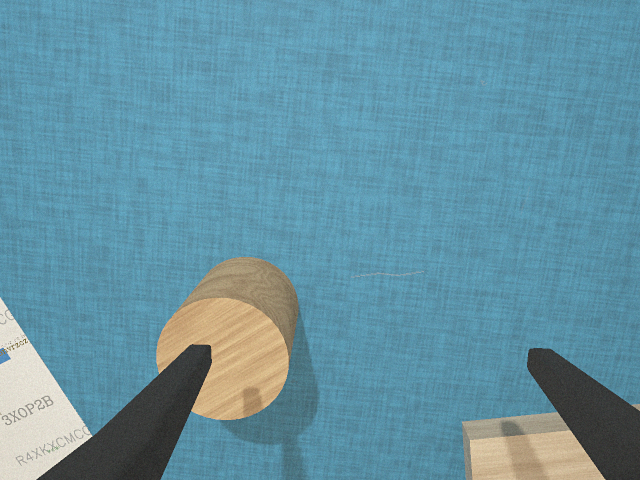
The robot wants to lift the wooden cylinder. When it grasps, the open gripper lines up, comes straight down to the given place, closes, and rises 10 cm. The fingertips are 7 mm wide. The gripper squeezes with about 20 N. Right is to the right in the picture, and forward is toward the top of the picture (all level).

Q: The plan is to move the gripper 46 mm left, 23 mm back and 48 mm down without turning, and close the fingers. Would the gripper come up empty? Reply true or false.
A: false
